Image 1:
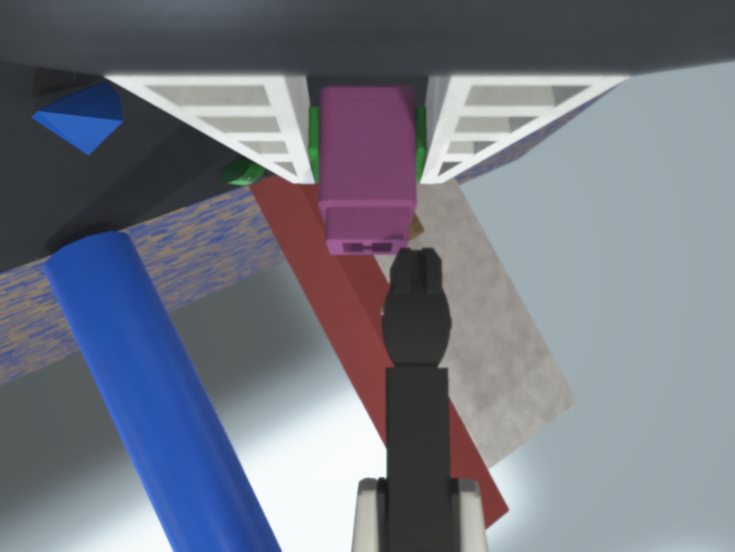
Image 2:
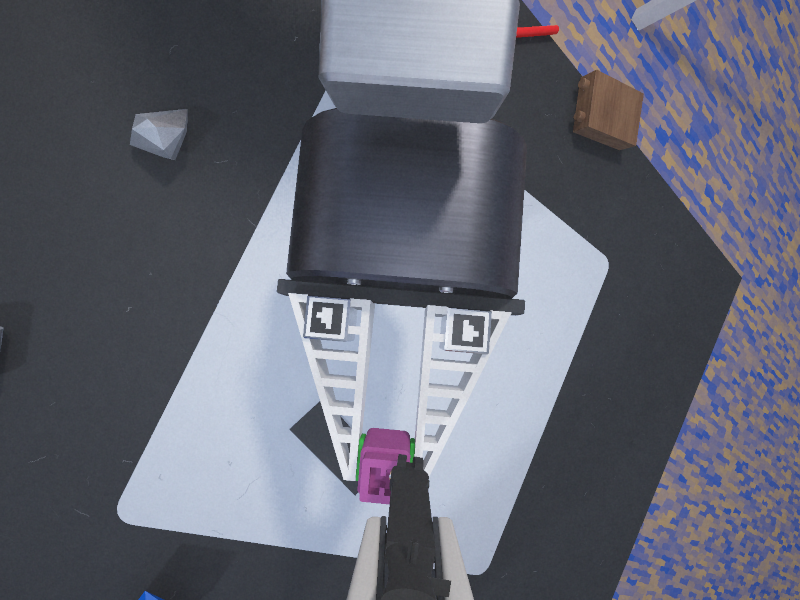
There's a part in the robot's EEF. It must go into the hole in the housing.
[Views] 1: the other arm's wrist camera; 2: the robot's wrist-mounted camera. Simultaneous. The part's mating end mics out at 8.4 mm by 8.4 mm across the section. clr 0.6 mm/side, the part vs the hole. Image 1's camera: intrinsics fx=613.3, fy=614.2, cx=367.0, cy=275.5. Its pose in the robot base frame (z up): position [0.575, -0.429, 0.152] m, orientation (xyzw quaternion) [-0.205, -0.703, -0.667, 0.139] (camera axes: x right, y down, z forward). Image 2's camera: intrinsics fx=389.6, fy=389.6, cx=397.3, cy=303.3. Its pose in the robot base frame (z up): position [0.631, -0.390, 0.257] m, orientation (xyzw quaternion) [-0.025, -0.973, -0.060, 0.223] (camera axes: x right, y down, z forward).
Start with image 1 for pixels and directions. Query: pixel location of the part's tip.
[414, 251]
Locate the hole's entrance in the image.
[367, 247]
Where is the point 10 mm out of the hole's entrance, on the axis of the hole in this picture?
[367, 298]
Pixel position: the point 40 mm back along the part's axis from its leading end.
[417, 480]
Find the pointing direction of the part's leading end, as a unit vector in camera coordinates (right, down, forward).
[0.00, -0.98, 0.19]
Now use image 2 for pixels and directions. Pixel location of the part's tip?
[408, 465]
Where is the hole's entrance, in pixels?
[382, 481]
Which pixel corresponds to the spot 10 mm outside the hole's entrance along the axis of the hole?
[380, 496]
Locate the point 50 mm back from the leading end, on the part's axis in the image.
[409, 552]
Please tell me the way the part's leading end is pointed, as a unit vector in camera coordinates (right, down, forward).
[0.02, 0.03, 1.00]
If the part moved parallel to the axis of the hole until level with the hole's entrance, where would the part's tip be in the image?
[408, 462]
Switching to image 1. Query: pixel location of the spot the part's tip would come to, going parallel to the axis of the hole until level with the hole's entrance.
[414, 239]
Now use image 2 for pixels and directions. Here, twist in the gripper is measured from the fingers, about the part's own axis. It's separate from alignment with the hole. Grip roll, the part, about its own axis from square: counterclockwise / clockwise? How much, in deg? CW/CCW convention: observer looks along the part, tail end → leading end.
Clockwise, 9.0°
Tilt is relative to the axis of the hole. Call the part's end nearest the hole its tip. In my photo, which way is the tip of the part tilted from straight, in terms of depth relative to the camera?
Away from the camera
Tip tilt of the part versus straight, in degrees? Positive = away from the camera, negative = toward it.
+2.2°
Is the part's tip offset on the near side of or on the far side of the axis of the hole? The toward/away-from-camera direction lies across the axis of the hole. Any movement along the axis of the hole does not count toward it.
Near side
